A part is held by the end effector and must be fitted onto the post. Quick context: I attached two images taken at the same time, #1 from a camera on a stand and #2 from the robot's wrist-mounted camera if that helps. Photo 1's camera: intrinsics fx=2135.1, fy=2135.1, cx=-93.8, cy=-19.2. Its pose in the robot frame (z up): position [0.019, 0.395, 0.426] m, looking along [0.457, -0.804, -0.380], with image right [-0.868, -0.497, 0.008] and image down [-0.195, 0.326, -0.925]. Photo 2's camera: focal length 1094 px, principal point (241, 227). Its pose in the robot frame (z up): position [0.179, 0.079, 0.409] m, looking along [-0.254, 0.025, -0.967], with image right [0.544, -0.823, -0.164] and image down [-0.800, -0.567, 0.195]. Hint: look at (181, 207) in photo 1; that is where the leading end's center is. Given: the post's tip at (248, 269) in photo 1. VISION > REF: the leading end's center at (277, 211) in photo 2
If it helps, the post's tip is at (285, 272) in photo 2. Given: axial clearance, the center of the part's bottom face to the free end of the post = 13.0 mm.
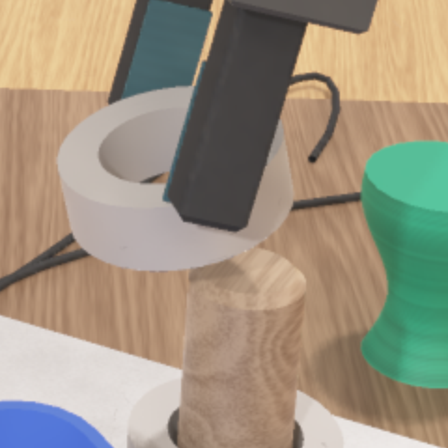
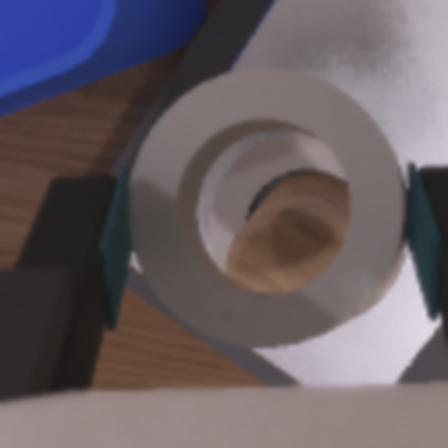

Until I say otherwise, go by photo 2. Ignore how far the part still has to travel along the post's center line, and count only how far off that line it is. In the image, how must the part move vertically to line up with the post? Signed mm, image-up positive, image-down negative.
-12.8 mm

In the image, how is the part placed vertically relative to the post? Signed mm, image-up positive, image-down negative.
+12.8 mm

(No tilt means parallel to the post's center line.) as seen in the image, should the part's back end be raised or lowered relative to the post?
it should be lowered.

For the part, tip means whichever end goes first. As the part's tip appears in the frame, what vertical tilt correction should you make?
Tip tilted up

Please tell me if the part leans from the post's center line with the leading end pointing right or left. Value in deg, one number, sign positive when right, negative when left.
2

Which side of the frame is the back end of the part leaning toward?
Left
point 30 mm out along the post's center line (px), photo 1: (259, 119)
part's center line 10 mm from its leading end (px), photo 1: (172, 159)
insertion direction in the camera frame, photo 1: [-0.01, 0.92, 0.38]
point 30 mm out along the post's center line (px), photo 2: (258, 323)
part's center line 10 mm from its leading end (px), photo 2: (265, 208)
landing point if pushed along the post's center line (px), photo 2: (288, 197)
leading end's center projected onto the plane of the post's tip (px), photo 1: (177, 271)
